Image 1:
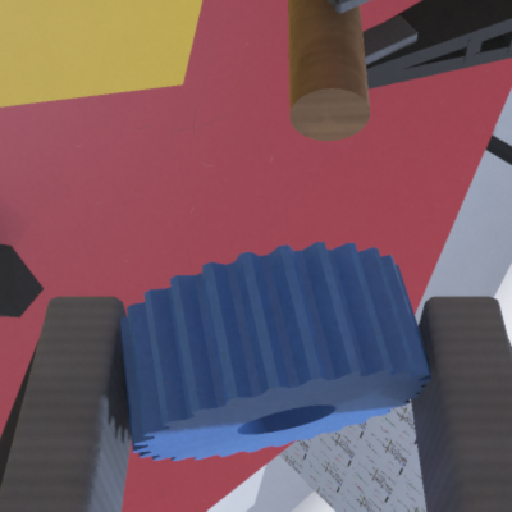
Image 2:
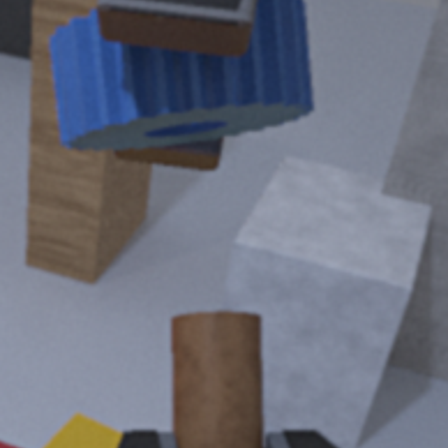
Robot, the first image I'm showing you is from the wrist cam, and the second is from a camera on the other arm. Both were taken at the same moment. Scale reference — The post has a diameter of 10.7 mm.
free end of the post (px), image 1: (329, 115)
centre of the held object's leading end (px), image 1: (261, 306)
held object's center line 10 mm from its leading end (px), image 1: (280, 390)
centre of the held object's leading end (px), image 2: (185, 129)
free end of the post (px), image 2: (216, 318)
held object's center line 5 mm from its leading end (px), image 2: (181, 90)
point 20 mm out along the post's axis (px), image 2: (213, 155)
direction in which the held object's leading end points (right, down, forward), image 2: [0.12, 0.99, 0.12]
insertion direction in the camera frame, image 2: [0.00, 1.00, -0.08]
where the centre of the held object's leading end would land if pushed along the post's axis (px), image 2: (187, 328)
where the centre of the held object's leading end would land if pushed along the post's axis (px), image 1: (263, 130)
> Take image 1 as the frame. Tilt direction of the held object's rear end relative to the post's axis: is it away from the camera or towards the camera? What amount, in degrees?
6.2 deg away
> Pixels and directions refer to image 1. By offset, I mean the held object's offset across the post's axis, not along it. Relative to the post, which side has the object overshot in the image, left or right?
Left
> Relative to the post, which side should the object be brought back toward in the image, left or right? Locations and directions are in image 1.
Right
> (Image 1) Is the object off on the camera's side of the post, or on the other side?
the other side
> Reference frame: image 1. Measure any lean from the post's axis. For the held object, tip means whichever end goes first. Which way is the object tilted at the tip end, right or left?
Left
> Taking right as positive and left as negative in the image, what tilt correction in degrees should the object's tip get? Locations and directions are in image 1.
12.2°
